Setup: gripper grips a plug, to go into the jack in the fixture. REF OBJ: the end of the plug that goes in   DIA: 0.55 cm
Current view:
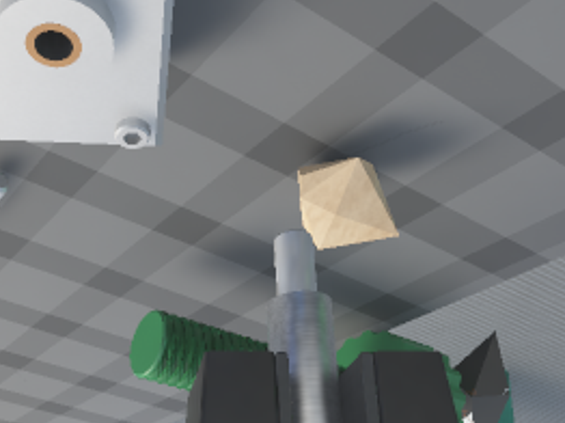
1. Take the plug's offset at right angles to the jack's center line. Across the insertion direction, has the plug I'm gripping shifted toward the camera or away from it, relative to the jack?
It has shifted away from the camera.

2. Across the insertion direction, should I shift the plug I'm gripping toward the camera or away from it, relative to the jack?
I should shift it toward the camera.

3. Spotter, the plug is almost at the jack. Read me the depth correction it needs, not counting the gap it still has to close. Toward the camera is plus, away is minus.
+8.3 mm

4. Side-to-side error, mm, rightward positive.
36.7 mm

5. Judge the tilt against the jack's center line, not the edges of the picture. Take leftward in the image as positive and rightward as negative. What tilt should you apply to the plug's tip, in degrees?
-4°

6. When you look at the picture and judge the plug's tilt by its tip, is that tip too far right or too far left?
The tip is too far left.

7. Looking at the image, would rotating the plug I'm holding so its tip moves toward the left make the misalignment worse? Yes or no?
Yes

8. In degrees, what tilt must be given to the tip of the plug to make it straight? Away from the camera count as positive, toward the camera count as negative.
+3°

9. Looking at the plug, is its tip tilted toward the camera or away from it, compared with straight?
toward
